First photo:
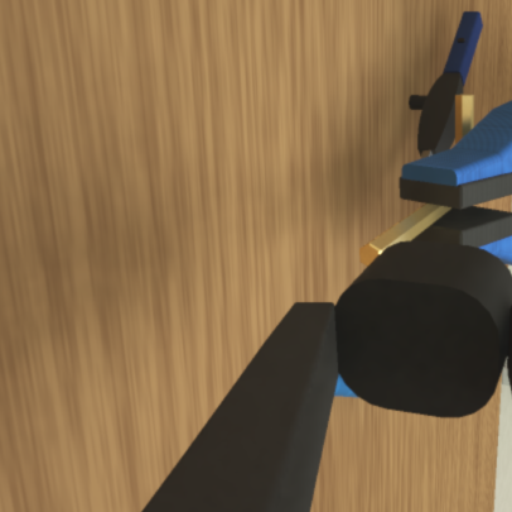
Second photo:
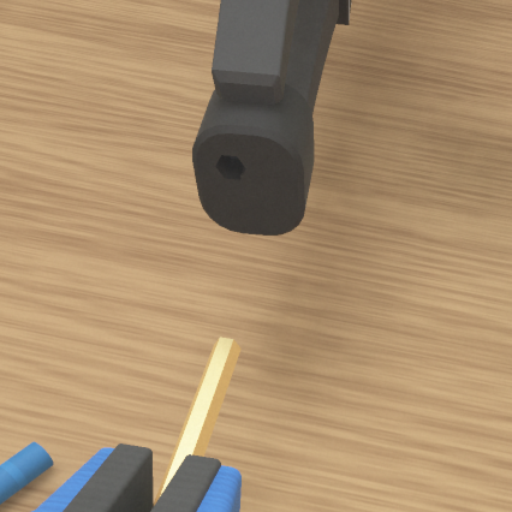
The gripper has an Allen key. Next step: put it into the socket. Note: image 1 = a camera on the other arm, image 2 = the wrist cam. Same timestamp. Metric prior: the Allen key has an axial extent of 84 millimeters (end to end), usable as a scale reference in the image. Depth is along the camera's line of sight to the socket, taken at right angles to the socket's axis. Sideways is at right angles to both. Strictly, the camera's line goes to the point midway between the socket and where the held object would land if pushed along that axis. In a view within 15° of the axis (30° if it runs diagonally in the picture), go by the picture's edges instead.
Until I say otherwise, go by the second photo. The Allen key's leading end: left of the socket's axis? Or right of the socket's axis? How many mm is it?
Right, 8.9 mm
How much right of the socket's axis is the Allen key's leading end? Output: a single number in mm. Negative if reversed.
8.9
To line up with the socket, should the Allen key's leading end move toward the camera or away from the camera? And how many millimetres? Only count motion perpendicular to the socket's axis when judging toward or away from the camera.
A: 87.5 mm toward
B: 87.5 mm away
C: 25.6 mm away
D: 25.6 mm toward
D
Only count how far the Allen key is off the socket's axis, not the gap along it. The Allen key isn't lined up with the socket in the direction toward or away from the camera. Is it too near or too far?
Too far
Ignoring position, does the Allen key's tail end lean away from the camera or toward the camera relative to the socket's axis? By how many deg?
Toward, 1°
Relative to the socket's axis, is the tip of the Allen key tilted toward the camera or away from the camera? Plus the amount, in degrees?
Away, 1°
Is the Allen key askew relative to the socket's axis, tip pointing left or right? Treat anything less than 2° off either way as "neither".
Right
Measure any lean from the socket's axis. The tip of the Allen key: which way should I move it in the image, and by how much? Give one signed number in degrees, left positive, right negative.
5°
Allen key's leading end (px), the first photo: (369, 256)
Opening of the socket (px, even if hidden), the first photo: (466, 322)
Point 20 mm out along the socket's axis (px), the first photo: (487, 280)
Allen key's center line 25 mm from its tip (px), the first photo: (407, 229)
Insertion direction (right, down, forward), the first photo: [-0.27, 0.42, -0.87]
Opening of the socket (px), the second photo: (230, 167)
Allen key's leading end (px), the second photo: (228, 345)
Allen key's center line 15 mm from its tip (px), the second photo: (209, 397)
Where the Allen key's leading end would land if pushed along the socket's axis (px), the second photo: (247, 268)
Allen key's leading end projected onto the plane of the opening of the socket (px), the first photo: (326, 301)
